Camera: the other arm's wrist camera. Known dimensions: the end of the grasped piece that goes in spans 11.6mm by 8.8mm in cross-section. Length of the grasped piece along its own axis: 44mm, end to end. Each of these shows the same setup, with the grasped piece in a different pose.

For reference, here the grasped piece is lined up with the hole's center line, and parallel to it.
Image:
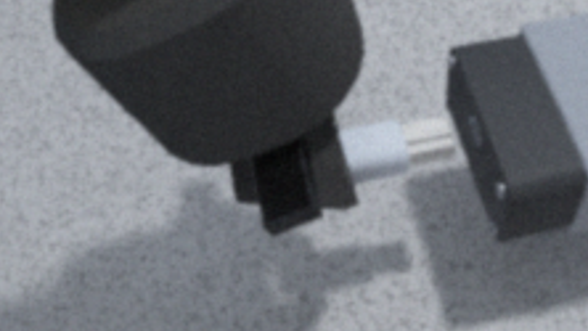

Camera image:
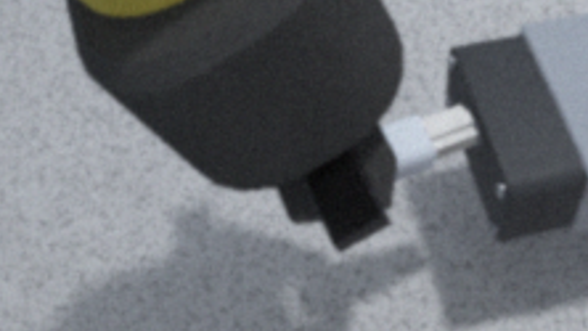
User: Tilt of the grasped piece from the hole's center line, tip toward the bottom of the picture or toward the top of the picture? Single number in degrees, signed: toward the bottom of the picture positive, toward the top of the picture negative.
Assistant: -8
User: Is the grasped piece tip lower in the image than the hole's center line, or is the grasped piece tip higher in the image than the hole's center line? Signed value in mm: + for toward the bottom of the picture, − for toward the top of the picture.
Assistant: -2.5
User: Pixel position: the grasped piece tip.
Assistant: (468, 124)
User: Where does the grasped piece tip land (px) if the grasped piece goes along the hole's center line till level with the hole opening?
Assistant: (477, 122)

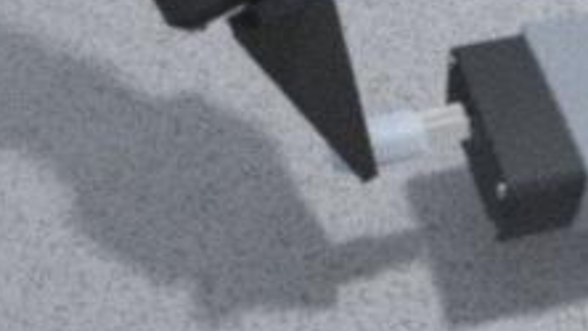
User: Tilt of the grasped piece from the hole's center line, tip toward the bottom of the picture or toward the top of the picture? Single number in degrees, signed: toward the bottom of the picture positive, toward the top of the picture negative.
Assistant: -2
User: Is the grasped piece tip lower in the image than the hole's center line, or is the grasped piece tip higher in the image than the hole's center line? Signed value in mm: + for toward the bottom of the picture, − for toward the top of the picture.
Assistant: -3.9
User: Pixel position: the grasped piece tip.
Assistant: (463, 121)
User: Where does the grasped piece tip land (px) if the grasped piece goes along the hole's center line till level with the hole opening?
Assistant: (472, 119)

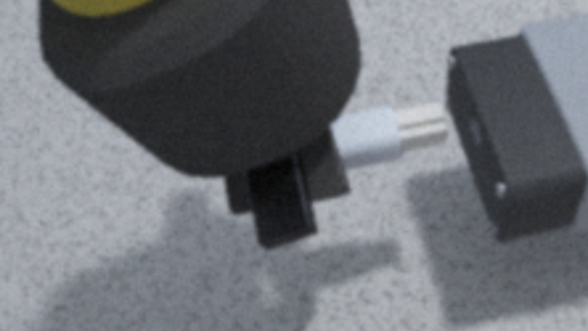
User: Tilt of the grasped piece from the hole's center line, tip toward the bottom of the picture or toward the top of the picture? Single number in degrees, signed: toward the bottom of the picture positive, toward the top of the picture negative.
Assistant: 0
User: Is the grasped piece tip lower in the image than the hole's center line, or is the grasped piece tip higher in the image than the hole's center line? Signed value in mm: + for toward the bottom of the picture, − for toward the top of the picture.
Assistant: -4.7
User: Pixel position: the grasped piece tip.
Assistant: (441, 122)
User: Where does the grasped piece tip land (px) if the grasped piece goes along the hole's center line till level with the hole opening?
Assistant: (474, 116)

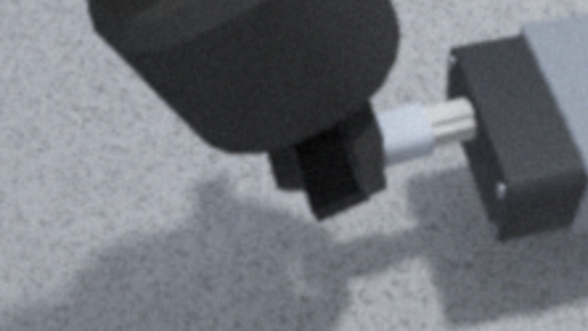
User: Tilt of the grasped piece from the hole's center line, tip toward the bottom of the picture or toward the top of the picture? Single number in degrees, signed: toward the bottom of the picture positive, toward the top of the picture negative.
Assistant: -3
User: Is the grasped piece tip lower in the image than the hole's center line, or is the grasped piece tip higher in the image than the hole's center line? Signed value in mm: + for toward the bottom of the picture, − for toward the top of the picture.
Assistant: -4.6
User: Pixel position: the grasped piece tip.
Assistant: (470, 117)
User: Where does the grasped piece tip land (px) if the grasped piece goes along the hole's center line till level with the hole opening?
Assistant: (471, 117)

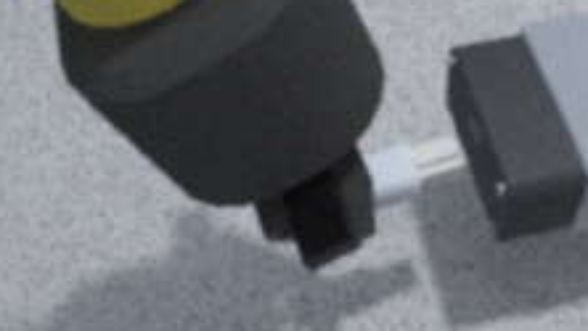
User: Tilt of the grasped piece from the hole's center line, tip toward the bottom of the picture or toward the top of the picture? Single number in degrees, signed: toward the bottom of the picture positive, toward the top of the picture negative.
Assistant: -6
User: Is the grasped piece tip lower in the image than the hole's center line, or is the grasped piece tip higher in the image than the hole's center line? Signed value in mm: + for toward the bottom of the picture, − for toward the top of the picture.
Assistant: 6.4
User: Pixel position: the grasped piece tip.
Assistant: (457, 155)
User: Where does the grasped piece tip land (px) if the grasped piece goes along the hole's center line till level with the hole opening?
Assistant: (482, 150)

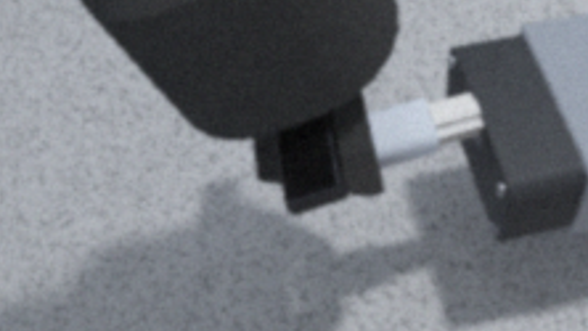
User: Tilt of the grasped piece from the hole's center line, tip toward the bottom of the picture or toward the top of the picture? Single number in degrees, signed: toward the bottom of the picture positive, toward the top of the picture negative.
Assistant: -4
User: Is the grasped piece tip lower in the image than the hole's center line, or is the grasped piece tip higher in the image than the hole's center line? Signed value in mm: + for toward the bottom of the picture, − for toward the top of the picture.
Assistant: -5.4
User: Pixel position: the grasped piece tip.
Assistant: (475, 113)
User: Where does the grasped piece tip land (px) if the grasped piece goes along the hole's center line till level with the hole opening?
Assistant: (477, 113)

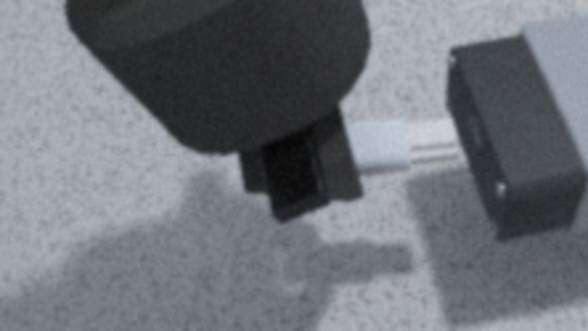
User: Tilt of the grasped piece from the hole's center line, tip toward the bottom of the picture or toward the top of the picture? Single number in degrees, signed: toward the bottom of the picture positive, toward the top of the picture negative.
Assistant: 5
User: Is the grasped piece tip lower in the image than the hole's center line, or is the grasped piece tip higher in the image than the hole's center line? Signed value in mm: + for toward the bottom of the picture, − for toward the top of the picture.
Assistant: 1.1
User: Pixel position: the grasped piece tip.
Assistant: (455, 139)
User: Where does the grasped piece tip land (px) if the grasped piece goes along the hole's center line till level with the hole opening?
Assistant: (477, 134)
